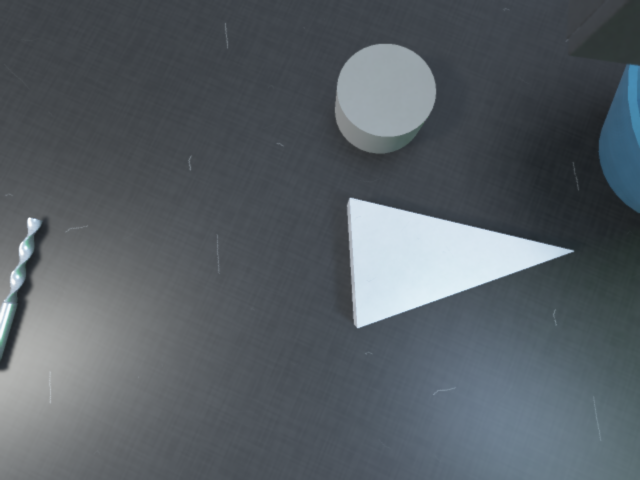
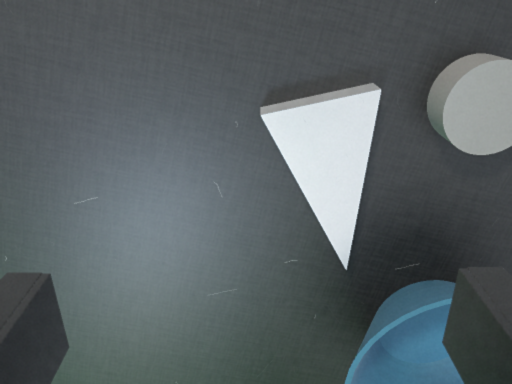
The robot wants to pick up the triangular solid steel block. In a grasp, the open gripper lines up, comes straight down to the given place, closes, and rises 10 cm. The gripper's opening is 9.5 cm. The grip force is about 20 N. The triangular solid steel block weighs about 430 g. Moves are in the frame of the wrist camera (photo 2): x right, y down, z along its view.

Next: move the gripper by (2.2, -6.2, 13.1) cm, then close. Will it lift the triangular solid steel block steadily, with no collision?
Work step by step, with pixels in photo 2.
Open fingertips: (208, 132) and (382, 130)
Their height above the table: 0.7 cm
Way in: clear.
The fingers overlap it by 0.9 cm from their tips.
Width at the pads: 5.9 cm
Once gripped, the pads press on it head-on.
Weight: about 430 g
Center of mass: (327, 160), 1.7 cm horizontally from the middle of where it's gripped
The pads can hold that.
Answer: Yes.

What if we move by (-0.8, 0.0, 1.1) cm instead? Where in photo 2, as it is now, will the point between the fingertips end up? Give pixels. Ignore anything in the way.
(225, 298)

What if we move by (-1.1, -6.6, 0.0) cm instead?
(212, 40)

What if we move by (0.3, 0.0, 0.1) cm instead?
(266, 307)

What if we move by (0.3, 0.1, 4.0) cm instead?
(264, 278)
